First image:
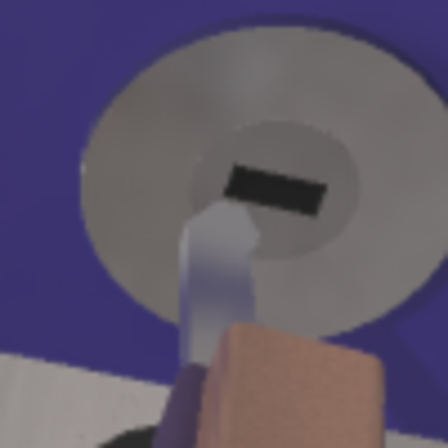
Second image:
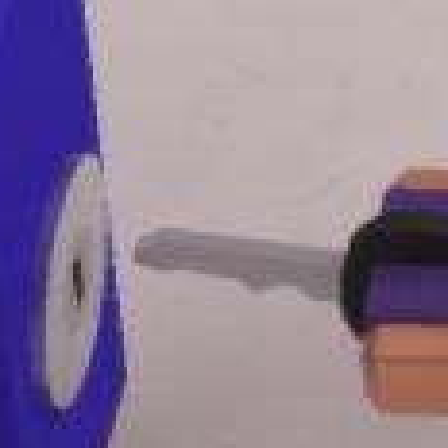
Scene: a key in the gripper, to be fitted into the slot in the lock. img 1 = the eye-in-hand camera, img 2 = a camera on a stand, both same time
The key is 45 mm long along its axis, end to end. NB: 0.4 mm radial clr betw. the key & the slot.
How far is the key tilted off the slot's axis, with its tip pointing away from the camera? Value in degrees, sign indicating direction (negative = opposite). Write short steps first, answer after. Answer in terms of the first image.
Tip at (226, 215)
10 mm back along its center line: (230, 310)
If it were straight, that would be at (227, 305)
The difference has a component of 5.3 px away from the camera
At about 12.07 px/mm, that's 5.3 / 12.07 = 0.4 mm
Its back end leans asin(0.4 / 10) = 2° that way, so its tip points towards the camera
=> -2

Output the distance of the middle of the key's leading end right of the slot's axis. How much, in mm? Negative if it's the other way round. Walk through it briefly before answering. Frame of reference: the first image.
Tip at (226, 215), slot at (275, 190)
Gap along the axis ≈ 6.6 mm
Pushed straight in, it lands at (226, 160)
Its miss has a component of 48.9 px left
Scale that way ≈ 13.9 px/mm
Offset = 48.9 / 13.9 = 3.5 mm
=> -3.5

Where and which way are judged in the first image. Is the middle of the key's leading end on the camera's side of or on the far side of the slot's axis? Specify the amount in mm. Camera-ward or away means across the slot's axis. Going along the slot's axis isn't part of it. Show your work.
The first image: tip at (226, 215), slot at (275, 190)
The second image: tip at (136, 250), slot at (77, 280)
Let g be the gap along the axis, d the offset away from the first image's camera, and s the offset to the right in the first image
s ≈ -3.5 mm
In the first image it looks 1.6 mm out along the axis: 0.58 g + 0.81 d + 0.01 s = 1.6
In the second image it looks 6.0 mm out along the axis: 0.98 g - 0.08 d + 0.2 s = 6.0
Solving: g = 6.6 mm, d = -2.7 mm
=> 2.7 mm to the camera's side
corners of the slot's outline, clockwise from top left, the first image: (233, 163), (328, 184), (316, 217), (222, 196)
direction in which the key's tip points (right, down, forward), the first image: [-0.11, -0.49, 0.86]
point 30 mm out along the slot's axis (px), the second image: (344, 304)
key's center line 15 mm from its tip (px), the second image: (269, 268)
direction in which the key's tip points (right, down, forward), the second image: [-0.99, -0.13, 0.04]
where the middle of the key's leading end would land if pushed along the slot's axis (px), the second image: (77, 244)
